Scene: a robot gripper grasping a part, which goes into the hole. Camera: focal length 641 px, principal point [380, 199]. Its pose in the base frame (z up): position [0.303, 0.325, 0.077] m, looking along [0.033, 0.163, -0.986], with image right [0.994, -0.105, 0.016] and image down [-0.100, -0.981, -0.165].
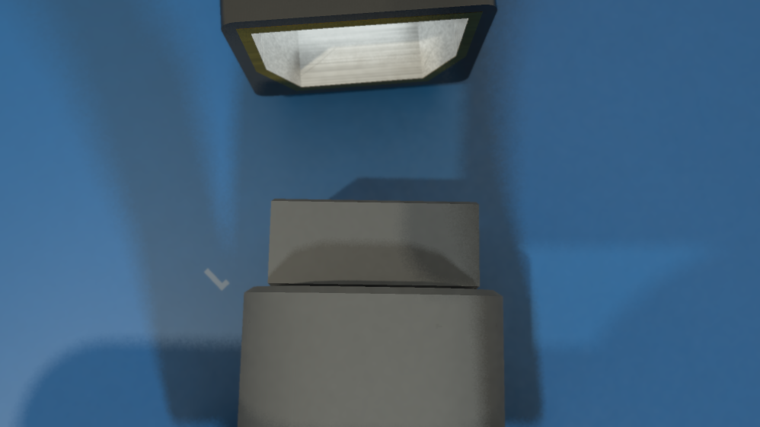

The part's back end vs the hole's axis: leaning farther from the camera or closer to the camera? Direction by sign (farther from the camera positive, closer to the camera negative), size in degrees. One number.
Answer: 0
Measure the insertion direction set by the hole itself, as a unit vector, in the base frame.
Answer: [0.02, 1.00, 0.00]
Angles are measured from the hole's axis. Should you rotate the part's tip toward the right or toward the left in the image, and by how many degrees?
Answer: Toward the left, 6°
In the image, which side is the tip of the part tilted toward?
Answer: Right
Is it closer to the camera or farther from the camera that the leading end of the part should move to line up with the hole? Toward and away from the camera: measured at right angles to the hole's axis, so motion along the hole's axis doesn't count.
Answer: closer
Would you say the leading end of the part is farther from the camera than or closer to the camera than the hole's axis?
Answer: farther
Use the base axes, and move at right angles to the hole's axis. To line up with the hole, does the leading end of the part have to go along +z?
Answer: yes
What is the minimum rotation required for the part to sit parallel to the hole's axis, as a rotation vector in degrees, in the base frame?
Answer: [0, 0, 6]
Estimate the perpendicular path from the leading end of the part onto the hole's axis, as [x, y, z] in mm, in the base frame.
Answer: [-0.2, 0.0, 3.7]
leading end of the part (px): [375, 210]
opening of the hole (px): [361, 57]
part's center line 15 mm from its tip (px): [372, 358]
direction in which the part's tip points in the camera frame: [0.01, -0.99, 0.16]
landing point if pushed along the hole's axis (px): [363, 70]
